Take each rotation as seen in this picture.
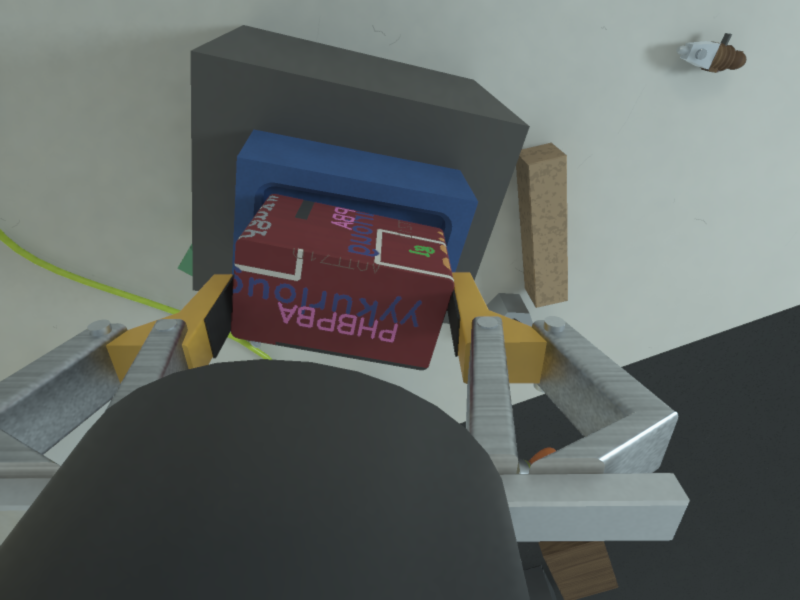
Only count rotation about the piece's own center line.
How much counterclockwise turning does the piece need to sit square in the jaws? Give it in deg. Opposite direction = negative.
13.0
